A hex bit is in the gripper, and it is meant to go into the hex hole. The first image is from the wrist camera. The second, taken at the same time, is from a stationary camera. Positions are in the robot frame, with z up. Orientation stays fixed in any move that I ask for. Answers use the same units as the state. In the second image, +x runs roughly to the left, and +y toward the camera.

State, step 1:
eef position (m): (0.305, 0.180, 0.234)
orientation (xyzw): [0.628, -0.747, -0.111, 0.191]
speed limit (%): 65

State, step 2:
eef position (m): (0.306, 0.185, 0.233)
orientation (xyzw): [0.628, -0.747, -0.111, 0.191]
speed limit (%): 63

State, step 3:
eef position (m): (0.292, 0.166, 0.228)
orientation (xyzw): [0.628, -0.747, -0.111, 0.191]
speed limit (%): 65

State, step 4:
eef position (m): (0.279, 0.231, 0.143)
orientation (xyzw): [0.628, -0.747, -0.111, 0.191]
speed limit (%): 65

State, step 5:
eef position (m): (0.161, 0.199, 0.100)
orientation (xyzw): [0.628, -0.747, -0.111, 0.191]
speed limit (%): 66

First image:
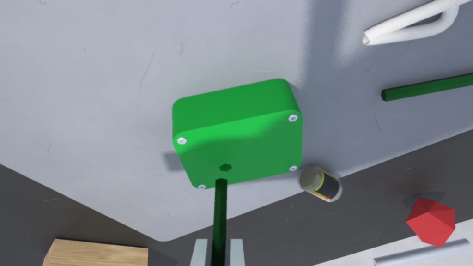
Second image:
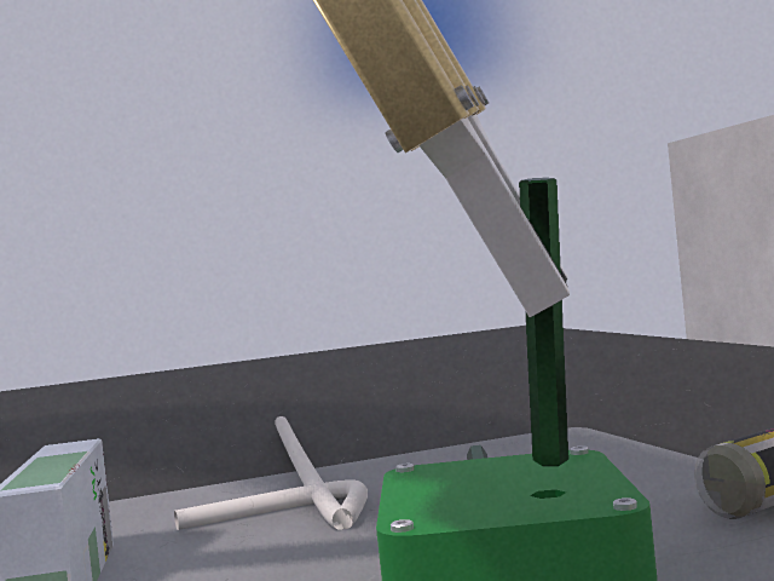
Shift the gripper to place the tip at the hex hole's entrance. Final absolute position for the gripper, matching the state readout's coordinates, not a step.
(0.162, 0.195, 0.092)
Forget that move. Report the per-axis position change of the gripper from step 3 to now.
(-0.131, 0.033, -0.128)
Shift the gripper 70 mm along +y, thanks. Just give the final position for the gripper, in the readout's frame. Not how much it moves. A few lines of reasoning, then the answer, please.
Now at (0.161, 0.199, 0.100)
Move by (0.000, 0.070, 0.000)
x: 0.161 + 0.000 = 0.161
y: 0.199 + 0.070 = 0.269
z: 0.100 + 0.000 = 0.100
=> (0.161, 0.269, 0.100)
